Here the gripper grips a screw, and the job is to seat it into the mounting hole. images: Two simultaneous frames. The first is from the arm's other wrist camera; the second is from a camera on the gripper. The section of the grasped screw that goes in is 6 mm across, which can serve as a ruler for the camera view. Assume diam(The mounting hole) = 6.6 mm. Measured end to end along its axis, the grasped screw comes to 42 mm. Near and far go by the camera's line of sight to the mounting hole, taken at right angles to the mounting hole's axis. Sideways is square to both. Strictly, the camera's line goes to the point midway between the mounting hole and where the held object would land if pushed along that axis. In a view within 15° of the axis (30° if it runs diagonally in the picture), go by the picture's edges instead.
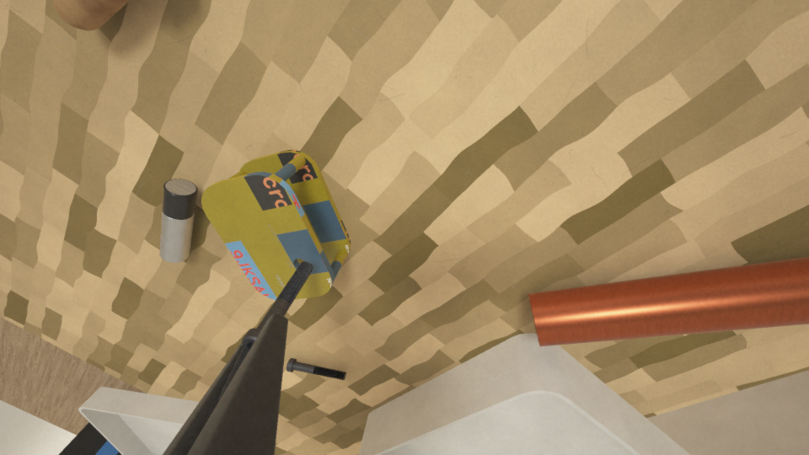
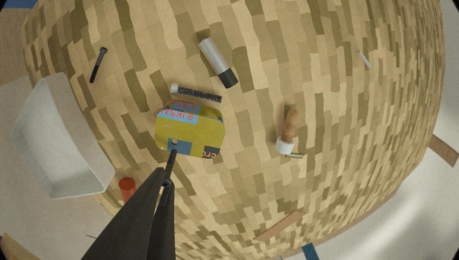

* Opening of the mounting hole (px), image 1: (300, 264)
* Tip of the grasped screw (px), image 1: (307, 266)
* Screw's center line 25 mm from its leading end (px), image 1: (279, 308)
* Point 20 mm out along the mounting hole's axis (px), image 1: (279, 295)
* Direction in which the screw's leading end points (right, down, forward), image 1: [0.15, -0.52, 0.84]
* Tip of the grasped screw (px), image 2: (174, 151)
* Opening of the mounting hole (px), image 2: (174, 142)
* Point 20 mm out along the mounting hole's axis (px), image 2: (169, 154)
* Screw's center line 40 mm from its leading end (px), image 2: (165, 181)
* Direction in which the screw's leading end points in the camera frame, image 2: [-0.11, -0.45, 0.89]
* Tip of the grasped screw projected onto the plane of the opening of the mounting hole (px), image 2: (175, 148)
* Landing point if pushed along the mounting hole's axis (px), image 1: (311, 259)
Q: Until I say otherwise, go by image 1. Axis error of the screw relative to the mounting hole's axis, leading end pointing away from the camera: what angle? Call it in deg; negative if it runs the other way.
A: 0
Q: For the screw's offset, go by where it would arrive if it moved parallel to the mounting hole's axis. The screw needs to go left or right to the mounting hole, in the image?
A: Left
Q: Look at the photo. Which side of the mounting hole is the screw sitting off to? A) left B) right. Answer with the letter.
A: B
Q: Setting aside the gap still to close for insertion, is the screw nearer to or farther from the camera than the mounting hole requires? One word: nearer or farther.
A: nearer
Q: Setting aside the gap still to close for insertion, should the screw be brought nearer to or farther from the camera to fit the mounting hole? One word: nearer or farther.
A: farther
